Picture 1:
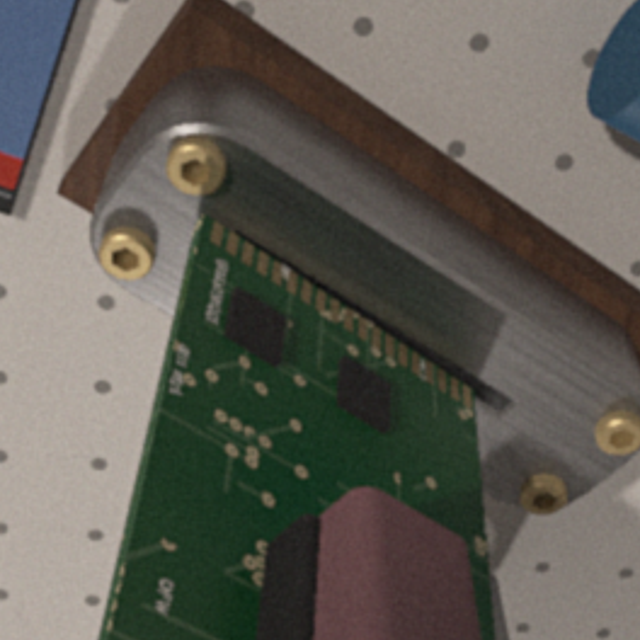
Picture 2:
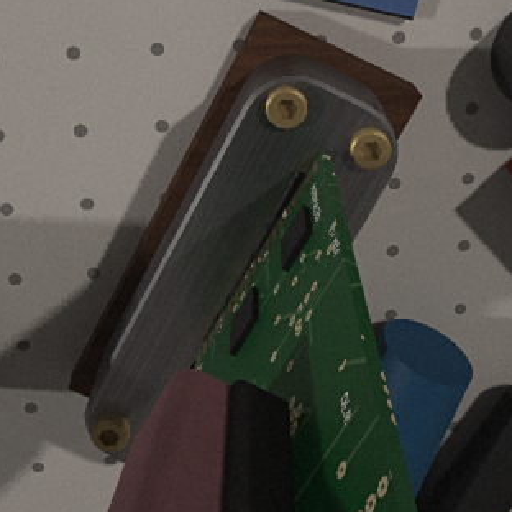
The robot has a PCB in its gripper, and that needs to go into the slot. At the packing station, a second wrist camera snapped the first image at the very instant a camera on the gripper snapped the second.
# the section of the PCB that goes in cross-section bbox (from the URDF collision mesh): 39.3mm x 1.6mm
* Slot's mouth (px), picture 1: (376, 330)
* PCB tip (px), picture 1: (342, 310)
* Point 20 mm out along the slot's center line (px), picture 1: (375, 453)
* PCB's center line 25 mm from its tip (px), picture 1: (334, 468)
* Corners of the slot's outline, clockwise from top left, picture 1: (237, 234), (513, 403), (500, 415), (225, 249)
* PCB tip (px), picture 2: (261, 258)
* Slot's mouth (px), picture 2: (246, 284)
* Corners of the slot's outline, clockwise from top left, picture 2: (299, 172), (314, 179), (197, 388), (183, 382)
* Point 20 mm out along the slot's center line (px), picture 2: (243, 370)
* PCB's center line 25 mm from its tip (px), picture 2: (261, 367)
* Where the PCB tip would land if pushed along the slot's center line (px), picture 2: (261, 258)
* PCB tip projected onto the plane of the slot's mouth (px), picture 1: (342, 309)
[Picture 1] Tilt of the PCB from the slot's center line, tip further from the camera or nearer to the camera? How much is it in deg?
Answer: 0.0°
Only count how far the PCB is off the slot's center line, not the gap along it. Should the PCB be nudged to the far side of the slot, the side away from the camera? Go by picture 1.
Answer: Yes
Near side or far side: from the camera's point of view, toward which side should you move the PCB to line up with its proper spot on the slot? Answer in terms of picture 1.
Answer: Far side
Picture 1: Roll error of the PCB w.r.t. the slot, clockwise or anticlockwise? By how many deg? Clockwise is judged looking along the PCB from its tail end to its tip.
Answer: Clockwise, 2.2°
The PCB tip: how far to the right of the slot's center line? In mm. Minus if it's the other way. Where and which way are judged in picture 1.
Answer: -4.0
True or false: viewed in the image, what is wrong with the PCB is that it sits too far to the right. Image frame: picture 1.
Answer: False
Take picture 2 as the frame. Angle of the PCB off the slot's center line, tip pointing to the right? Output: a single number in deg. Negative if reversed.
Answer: 0.0
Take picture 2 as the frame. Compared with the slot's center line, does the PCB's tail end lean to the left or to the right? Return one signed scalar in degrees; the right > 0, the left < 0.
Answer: 0.0
